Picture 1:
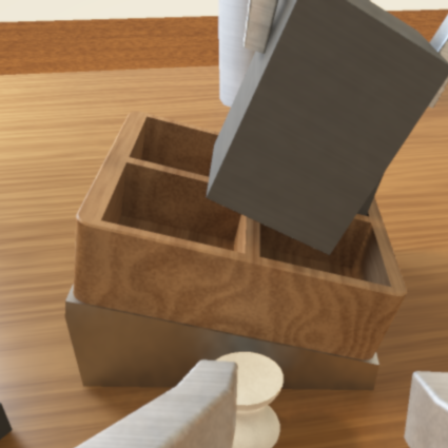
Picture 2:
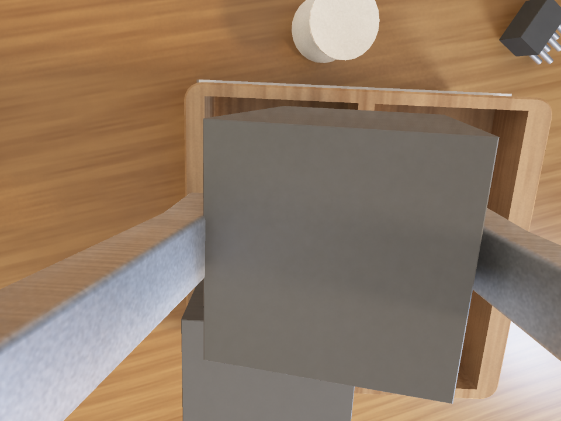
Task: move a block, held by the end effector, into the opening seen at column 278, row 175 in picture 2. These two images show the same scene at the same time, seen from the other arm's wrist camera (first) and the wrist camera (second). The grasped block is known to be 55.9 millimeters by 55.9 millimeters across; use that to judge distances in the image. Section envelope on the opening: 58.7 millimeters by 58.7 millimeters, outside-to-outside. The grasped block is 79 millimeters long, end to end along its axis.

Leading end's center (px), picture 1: (268, 197)
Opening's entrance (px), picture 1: (321, 238)
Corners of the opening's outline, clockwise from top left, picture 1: (259, 195), (371, 222), (391, 287), (259, 256)
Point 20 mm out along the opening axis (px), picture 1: (336, 197)
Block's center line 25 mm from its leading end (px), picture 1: (296, 145)
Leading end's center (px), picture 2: (354, 187)
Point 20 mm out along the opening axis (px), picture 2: (277, 186)
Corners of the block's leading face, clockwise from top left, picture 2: (284, 105), (443, 114), (422, 266), (277, 248)
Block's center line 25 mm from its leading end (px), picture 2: (349, 202)
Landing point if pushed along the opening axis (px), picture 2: (349, 180)
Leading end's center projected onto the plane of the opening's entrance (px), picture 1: (261, 223)
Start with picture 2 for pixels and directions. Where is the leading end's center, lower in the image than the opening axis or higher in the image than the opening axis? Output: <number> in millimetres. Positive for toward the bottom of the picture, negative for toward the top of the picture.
1.9
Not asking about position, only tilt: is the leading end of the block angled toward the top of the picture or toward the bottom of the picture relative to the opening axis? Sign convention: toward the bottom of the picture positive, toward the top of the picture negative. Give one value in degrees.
0
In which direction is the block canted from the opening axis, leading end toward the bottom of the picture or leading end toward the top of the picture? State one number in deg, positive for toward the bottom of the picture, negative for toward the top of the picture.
0
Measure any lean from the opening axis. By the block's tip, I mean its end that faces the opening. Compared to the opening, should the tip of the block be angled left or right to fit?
Left.
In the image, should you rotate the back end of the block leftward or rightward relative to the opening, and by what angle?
Rightward, 12°
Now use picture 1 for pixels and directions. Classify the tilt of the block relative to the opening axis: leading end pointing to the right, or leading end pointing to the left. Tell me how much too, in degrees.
12° left
